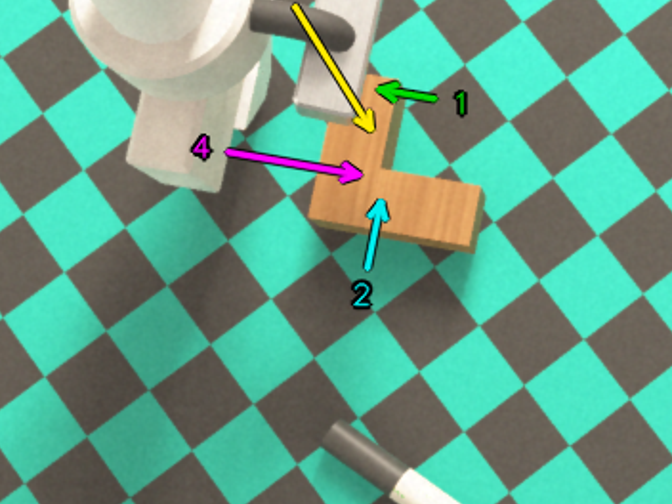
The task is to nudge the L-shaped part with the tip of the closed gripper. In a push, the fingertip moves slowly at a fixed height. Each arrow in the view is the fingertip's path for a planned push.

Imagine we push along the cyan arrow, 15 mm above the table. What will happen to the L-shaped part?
It slides along with almost no turn.
